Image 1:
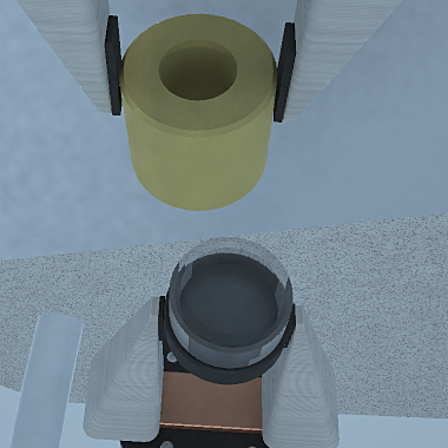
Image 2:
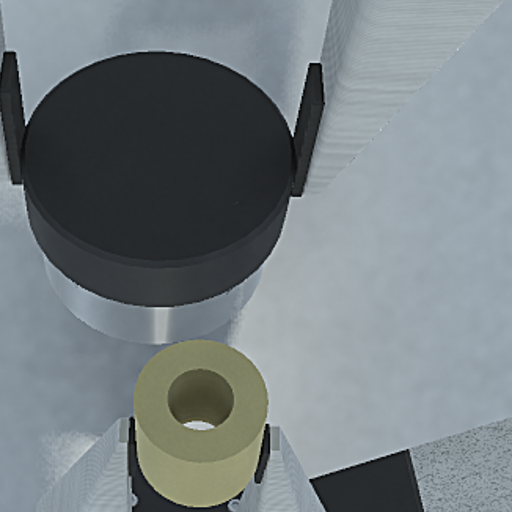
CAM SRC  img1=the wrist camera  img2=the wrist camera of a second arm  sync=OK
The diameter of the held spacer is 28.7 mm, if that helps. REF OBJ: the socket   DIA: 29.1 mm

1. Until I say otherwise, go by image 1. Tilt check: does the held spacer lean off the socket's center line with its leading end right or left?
right
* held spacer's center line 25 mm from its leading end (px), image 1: [198, 76]
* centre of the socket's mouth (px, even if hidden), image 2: [154, 245]
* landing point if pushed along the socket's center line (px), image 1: [191, 277]
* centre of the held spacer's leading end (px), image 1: [198, 150]
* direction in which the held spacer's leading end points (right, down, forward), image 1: [0.03, 0.55, 0.84]
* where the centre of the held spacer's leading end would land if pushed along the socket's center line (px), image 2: [226, 228]
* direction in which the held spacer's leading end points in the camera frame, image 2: [-0.03, -0.56, -0.82]
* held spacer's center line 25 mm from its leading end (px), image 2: [198, 445]
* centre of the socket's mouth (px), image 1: [231, 292]
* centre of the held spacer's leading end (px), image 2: [200, 398]
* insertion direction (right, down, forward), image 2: [0.00, -0.55, -0.84]
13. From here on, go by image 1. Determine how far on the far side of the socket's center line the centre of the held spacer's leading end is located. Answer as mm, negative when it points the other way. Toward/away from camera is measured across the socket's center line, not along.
2.9
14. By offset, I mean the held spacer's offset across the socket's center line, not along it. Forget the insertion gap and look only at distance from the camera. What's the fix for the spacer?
Move it toward the camera.
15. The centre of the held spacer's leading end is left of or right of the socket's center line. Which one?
left
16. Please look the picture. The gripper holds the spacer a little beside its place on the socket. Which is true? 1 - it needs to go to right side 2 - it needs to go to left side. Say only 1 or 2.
1
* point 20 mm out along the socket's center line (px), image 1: [236, 261]
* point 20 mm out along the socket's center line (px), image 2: [151, 309]
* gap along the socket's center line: 64.0 mm
